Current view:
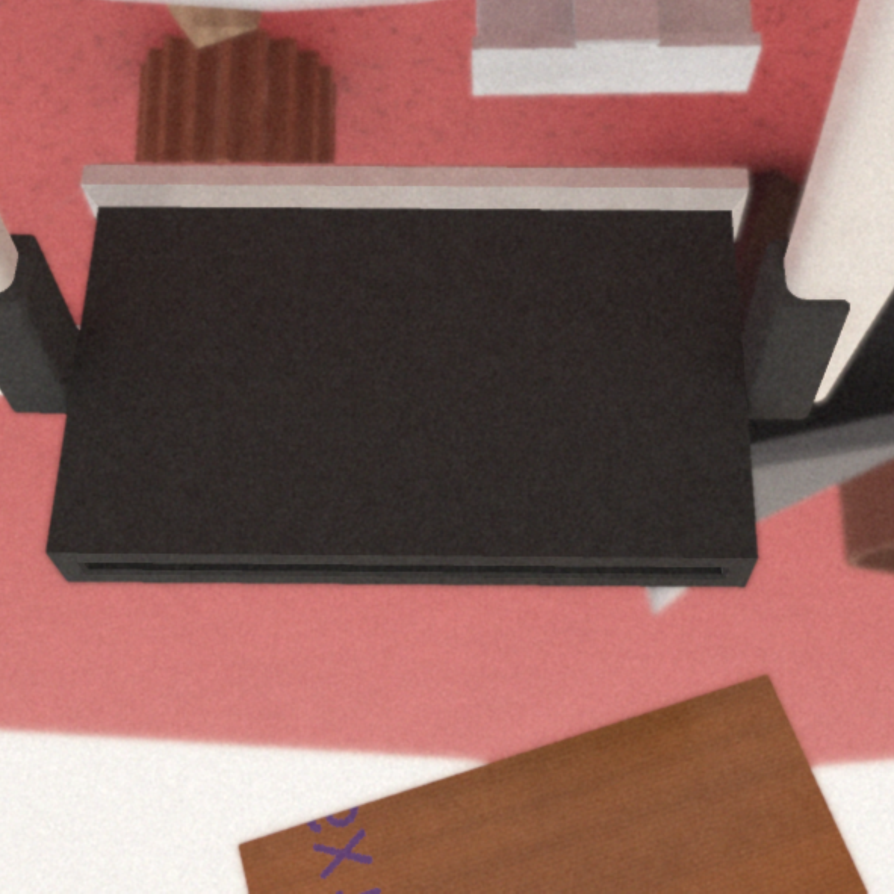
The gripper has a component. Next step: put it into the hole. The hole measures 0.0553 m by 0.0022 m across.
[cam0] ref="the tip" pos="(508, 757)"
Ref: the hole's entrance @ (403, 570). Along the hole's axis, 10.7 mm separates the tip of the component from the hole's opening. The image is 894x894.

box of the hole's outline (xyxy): [83, 563, 722, 577]
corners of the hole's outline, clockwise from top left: (83, 563), (722, 568), (719, 577), (90, 573)
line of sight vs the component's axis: 70 degrees
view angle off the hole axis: 69 degrees
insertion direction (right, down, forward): [0.01, -0.90, 0.44]
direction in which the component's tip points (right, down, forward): [-0.30, -0.79, 0.53]
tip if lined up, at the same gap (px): (399, 691)
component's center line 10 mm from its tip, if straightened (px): (508, 862)
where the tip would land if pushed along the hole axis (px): (508, 650)
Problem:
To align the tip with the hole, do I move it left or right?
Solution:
left
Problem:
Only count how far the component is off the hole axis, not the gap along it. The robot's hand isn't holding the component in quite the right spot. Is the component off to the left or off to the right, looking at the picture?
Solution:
It's off to the right.
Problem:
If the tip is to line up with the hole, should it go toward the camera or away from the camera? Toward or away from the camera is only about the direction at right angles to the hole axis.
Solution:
toward
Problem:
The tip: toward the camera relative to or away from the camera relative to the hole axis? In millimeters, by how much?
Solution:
away, 22 mm
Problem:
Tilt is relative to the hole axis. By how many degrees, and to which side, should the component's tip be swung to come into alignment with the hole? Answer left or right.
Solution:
18 degrees, right
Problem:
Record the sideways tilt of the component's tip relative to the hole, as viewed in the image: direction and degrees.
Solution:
Left, 18°
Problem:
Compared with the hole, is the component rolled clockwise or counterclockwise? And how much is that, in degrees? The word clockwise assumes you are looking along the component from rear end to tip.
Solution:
counterclockwise, 2 degrees
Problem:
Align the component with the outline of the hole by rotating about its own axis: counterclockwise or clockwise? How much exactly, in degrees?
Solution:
clockwise, 2 degrees
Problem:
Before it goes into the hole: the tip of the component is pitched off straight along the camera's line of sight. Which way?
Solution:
Away from the lens
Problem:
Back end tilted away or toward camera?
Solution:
toward
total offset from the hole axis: 24 mm
